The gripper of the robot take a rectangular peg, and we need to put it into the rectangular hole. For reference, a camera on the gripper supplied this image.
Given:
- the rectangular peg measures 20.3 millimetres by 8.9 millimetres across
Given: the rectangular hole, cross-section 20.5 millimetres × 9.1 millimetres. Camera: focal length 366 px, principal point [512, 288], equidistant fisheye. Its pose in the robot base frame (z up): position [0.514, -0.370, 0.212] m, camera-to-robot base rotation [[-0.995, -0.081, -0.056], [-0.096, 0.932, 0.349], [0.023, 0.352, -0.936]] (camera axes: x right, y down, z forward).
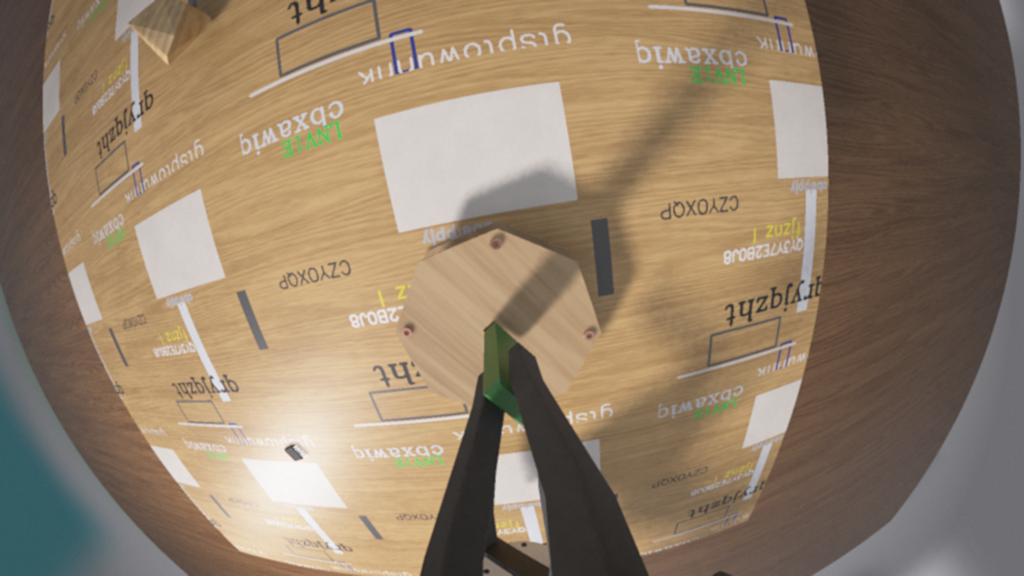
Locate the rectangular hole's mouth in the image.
[500, 336]
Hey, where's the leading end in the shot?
[502, 338]
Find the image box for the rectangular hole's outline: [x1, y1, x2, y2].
[482, 320, 518, 352]
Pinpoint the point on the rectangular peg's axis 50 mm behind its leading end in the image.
[506, 372]
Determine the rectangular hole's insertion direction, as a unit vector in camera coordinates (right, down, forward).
[-0.02, -0.35, 0.94]
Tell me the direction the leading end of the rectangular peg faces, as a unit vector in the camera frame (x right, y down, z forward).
[-0.07, -0.18, 0.98]
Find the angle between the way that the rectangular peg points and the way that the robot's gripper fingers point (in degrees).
11°
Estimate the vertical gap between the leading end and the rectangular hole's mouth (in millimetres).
3.6 mm
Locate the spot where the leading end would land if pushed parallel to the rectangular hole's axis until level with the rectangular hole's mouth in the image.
[502, 335]
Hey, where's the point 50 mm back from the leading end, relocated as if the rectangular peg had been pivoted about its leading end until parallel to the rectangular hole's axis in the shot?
[502, 390]
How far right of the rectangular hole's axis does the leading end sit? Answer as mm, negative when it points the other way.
0.9
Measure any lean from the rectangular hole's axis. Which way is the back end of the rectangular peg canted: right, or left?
It's canted right.
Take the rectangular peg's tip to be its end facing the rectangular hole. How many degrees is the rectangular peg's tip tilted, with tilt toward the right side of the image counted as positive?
-2°
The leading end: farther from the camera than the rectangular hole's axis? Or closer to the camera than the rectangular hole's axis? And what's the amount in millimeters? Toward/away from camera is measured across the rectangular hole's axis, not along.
closer, 0.9 mm
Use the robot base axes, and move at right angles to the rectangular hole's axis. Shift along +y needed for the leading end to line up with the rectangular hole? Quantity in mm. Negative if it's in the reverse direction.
1.0
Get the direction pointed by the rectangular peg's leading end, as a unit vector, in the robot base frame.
[0.02, 0.18, -0.98]
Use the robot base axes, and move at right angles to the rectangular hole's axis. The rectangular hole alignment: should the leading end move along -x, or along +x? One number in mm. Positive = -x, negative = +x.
-0.8
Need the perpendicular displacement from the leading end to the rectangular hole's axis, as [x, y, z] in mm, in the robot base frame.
[0.8, 1.0, 0.0]
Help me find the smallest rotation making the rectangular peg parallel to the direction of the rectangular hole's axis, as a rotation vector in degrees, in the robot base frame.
[-11, 1, 0]
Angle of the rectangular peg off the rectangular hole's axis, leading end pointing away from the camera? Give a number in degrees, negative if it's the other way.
10
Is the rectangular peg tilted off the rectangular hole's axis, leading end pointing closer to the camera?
no
